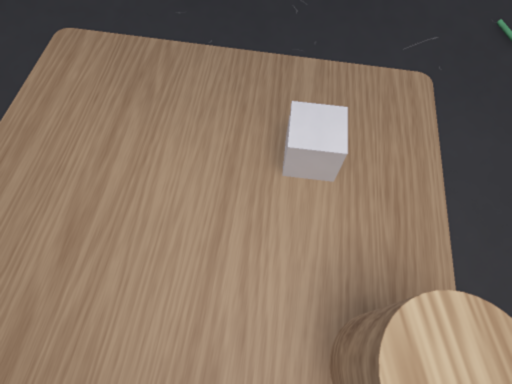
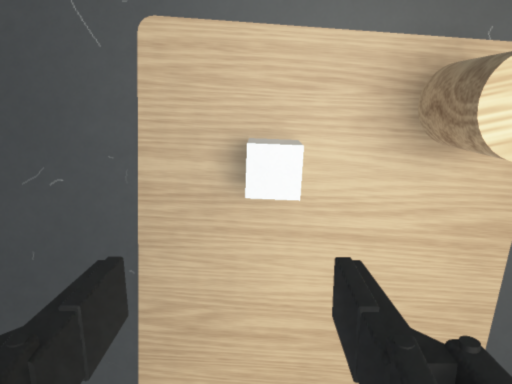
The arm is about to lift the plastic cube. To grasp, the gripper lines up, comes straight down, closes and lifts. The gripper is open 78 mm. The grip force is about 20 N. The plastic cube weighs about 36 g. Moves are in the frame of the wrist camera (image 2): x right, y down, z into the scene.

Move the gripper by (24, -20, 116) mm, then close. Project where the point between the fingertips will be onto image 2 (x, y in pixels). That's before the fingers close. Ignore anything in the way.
(276, 215)

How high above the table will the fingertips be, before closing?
16 mm

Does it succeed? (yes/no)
no

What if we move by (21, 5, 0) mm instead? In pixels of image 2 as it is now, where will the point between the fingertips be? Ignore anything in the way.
(284, 299)

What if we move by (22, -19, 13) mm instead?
(284, 231)

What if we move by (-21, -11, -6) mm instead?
(170, 261)

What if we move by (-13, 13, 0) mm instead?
(195, 322)
